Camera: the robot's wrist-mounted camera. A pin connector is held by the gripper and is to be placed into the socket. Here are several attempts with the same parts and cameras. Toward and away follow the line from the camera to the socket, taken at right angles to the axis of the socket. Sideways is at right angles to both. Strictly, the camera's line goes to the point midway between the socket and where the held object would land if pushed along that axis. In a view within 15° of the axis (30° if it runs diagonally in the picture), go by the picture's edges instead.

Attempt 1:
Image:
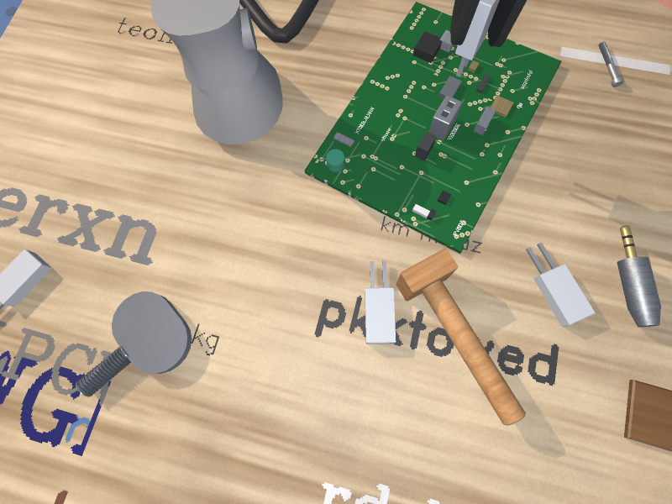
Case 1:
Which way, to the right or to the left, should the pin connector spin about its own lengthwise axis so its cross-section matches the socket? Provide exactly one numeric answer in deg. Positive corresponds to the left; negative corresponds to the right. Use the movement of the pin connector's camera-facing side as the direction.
0
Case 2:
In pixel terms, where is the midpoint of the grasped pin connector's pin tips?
(462, 69)
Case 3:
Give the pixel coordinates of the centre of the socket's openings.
(448, 109)

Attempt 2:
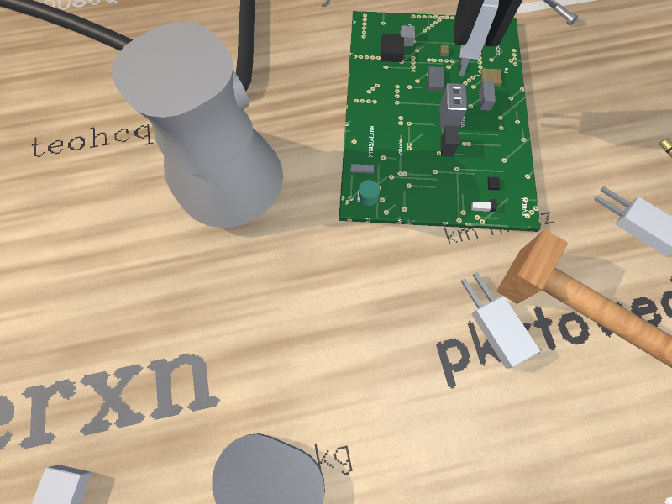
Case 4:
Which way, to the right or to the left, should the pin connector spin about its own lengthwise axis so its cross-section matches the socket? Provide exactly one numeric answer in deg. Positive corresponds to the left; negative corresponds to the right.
-8
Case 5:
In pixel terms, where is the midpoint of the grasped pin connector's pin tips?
(462, 68)
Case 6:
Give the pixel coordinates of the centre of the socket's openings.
(457, 95)

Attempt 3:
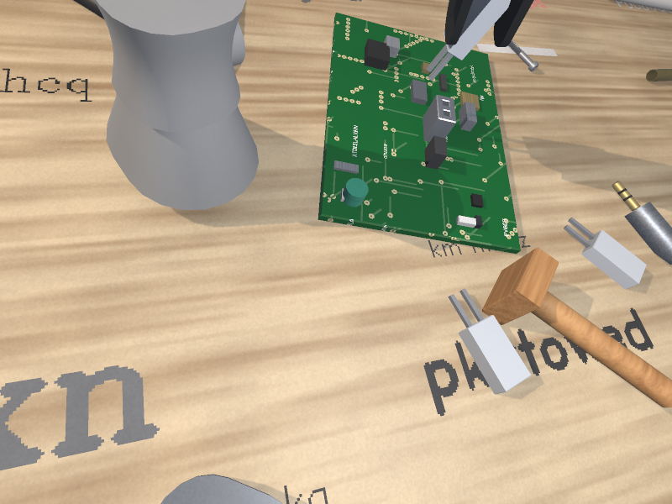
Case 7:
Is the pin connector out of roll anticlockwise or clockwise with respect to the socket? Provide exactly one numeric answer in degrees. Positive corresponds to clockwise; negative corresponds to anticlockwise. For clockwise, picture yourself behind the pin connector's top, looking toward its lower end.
0
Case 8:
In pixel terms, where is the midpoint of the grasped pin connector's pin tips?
(429, 74)
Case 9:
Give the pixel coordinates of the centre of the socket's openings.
(446, 107)

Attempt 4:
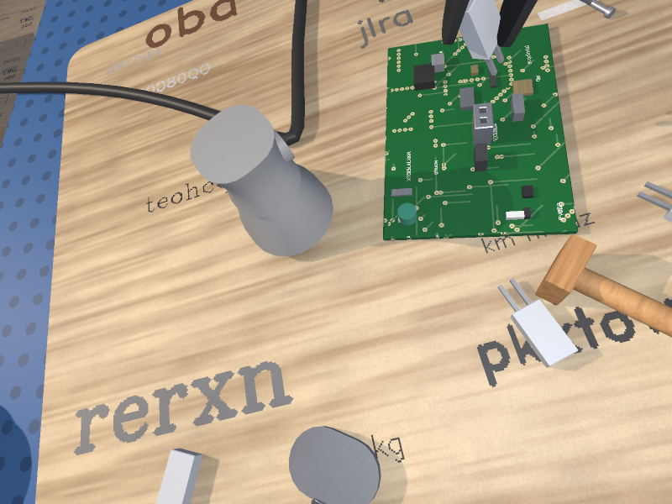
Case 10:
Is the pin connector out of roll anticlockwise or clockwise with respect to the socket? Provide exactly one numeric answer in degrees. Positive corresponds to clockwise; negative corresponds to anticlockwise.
31
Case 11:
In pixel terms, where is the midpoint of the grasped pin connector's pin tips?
(498, 67)
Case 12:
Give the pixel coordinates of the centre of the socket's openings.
(483, 115)

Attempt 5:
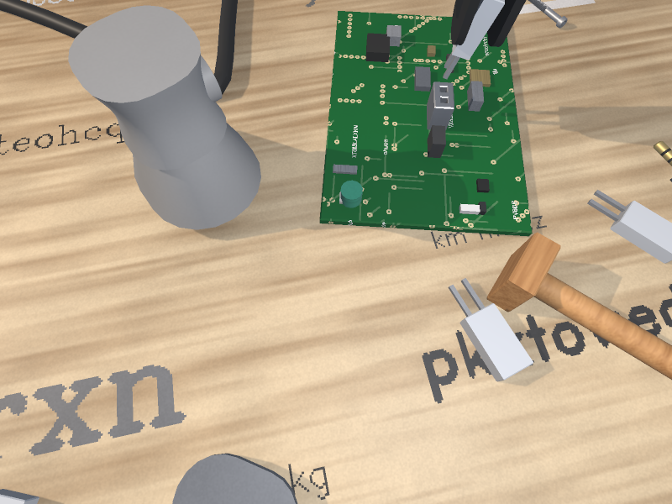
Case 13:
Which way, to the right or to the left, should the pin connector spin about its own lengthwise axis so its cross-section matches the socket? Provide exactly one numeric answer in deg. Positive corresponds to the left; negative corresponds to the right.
-7
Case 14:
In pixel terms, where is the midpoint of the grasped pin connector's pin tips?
(445, 71)
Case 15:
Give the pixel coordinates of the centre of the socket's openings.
(444, 94)

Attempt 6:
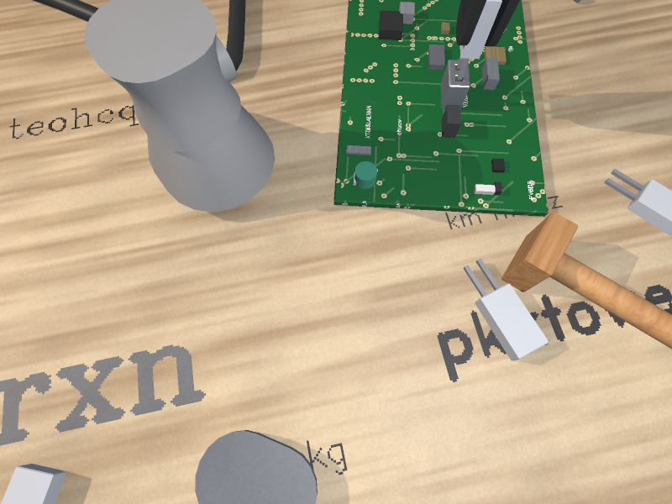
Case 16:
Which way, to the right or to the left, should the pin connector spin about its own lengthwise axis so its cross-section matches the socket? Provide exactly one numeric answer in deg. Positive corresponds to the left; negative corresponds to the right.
0
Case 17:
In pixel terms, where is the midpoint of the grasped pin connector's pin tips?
(459, 72)
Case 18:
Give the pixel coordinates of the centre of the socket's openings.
(459, 72)

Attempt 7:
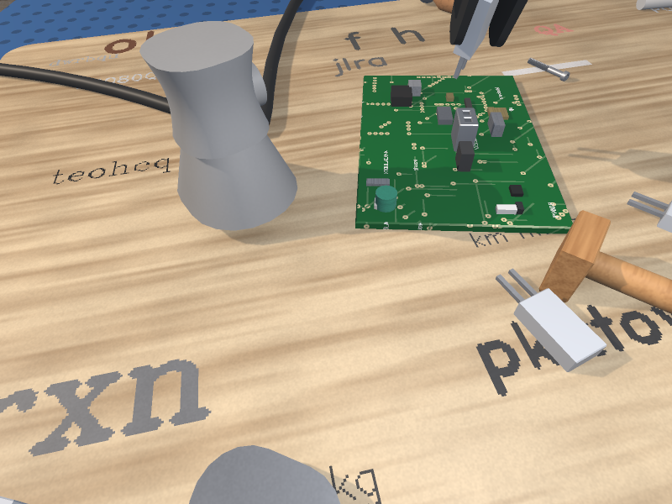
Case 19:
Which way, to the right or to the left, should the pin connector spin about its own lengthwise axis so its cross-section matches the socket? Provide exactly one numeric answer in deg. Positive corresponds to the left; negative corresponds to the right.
-29
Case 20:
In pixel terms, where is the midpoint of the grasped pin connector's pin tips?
(459, 72)
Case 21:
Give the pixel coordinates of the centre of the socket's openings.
(467, 115)

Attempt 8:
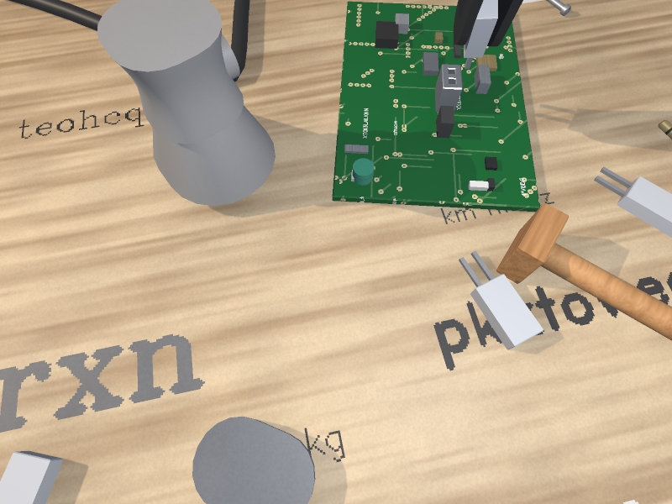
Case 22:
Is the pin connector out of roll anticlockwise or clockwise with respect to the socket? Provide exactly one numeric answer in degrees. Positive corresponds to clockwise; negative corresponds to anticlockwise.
0
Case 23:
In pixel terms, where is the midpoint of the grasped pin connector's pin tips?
(467, 60)
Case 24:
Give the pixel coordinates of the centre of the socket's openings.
(452, 75)
